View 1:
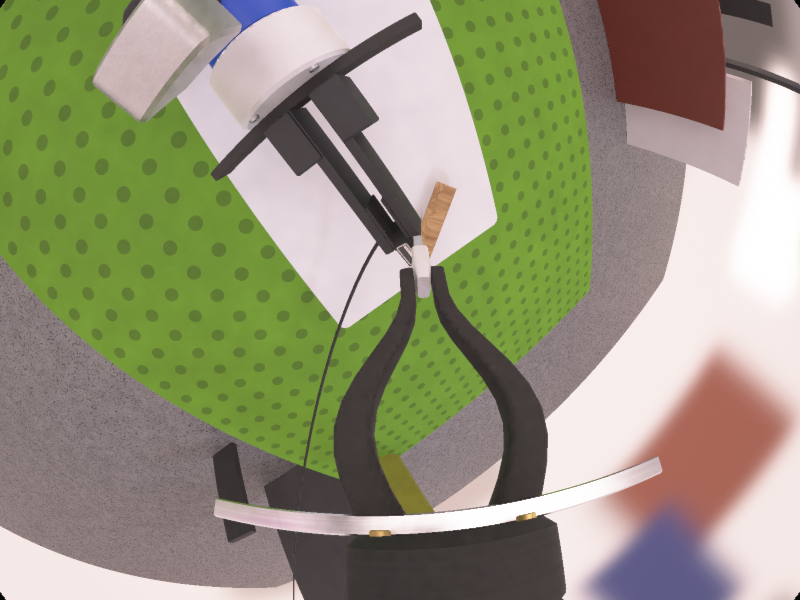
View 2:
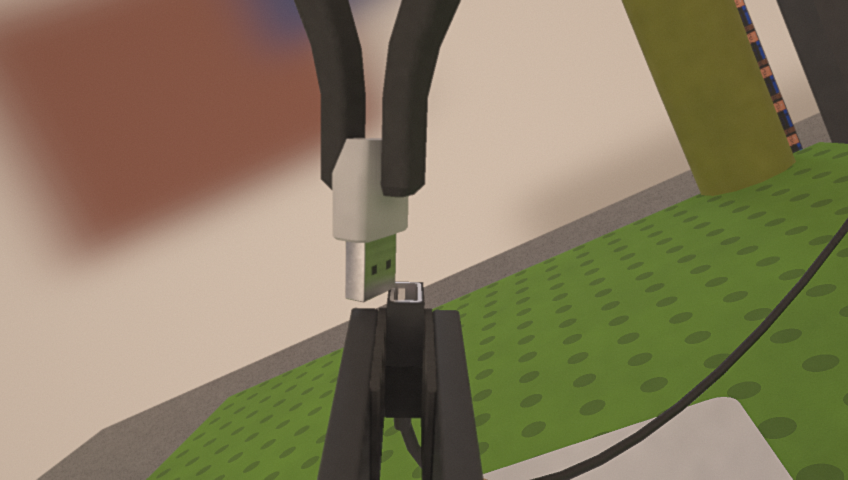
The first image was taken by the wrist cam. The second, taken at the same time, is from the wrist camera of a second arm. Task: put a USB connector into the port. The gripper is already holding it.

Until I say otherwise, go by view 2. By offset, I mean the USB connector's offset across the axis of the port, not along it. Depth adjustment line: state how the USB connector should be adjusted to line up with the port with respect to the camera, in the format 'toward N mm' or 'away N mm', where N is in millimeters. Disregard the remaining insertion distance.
away 2.1 mm
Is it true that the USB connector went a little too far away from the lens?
No
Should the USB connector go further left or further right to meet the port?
right
